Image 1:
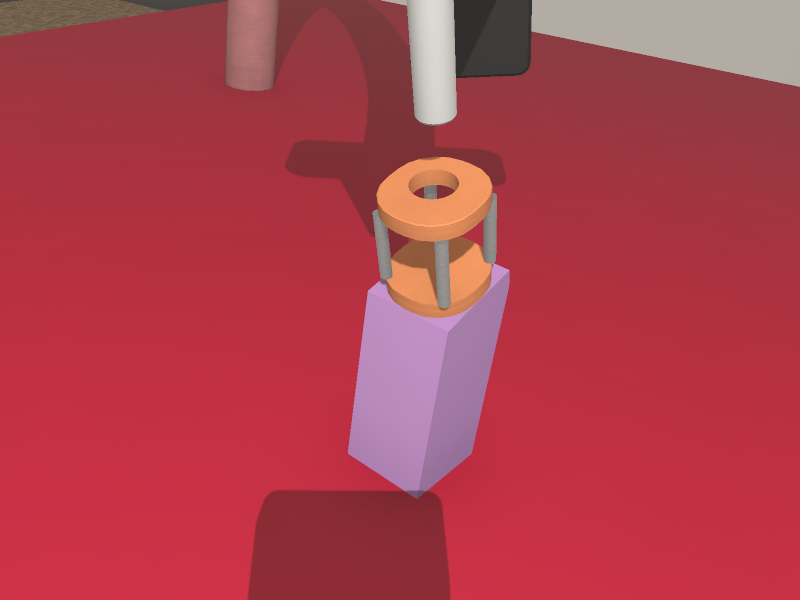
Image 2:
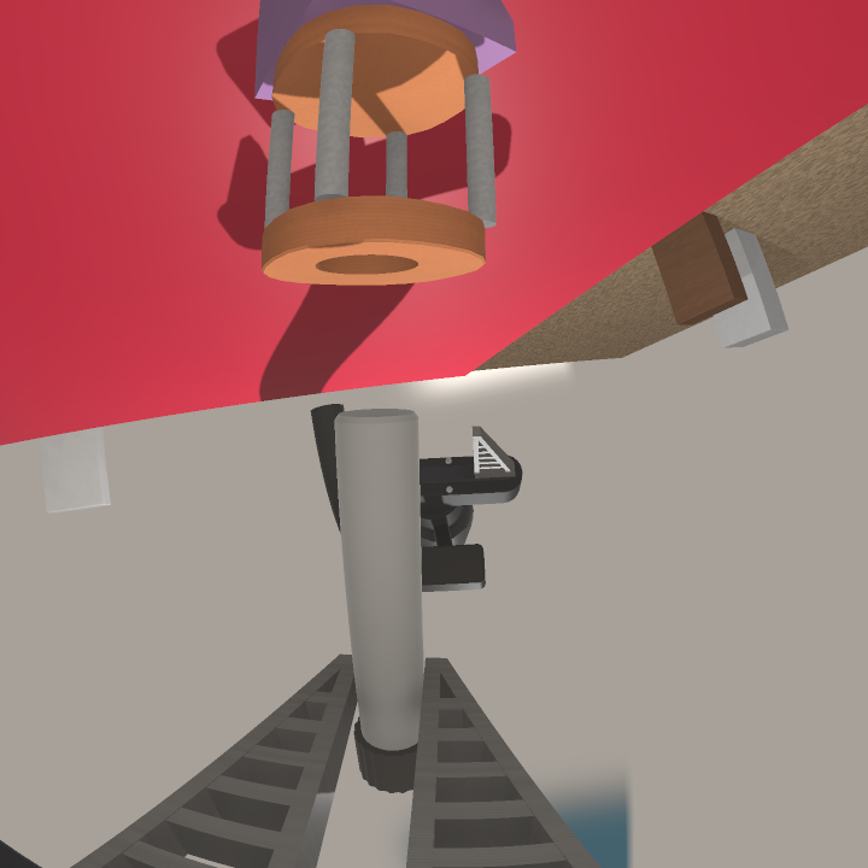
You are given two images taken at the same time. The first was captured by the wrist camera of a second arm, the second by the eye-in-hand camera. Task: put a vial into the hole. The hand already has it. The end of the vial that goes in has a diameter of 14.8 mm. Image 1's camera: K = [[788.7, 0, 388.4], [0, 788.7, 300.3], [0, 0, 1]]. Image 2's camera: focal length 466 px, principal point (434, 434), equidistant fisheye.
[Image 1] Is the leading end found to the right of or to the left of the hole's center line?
Right
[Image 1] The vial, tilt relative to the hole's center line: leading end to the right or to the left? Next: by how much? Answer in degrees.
0.0 degrees
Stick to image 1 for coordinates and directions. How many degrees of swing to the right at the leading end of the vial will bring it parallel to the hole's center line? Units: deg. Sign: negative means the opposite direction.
0.0
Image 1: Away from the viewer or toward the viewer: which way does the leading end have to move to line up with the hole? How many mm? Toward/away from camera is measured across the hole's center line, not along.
Toward, 3.4 mm
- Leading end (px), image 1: (435, 115)
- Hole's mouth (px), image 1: (433, 184)
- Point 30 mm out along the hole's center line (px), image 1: (429, 112)
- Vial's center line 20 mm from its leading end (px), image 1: (433, 62)
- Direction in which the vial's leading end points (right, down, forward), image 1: [0.08, 0.73, 0.68]
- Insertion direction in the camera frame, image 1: [0.08, 0.72, 0.69]
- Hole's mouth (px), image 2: (366, 265)
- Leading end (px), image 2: (376, 412)
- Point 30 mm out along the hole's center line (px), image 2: (369, 429)
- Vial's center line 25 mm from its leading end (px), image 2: (381, 546)
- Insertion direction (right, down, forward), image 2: [-0.01, -0.99, -0.17]
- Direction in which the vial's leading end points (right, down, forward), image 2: [-0.01, -0.99, -0.15]
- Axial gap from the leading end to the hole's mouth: 26.5 mm
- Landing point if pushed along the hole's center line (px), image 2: (374, 261)
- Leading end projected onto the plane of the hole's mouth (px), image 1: (438, 178)
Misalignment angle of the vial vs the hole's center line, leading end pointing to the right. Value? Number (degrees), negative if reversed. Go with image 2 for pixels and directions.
0.2
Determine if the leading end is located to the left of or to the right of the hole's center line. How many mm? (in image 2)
Right, 1.3 mm
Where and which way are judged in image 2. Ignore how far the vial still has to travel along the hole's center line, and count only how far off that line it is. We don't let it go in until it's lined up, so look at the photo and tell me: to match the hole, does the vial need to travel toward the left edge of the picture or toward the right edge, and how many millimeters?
Toward the left edge, 1.3 mm
